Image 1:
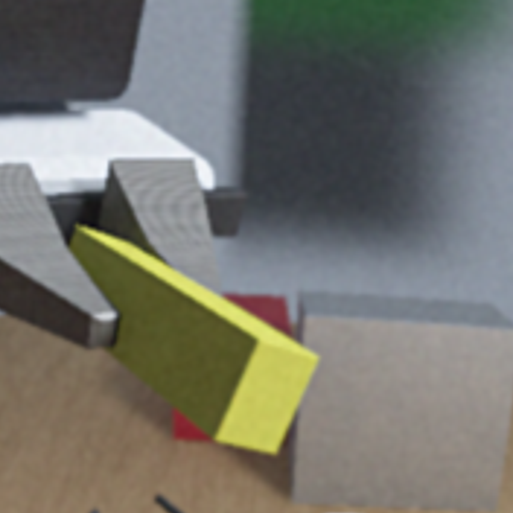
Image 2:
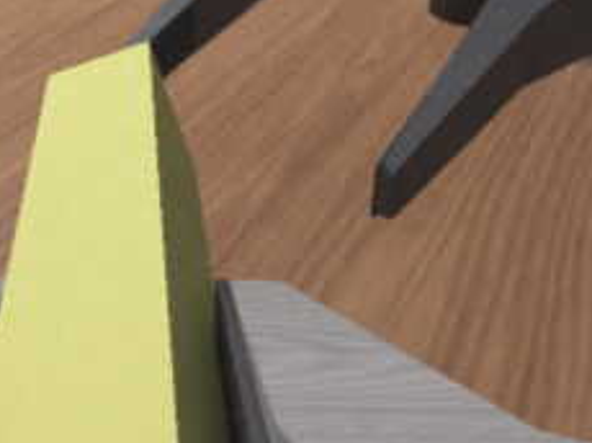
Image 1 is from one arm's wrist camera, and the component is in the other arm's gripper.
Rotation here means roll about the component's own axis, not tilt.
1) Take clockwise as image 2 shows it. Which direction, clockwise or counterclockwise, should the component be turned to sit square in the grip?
clockwise
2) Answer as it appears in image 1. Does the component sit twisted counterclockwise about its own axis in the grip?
no
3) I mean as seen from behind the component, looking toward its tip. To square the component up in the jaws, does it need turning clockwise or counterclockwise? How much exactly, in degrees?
clockwise, 21°
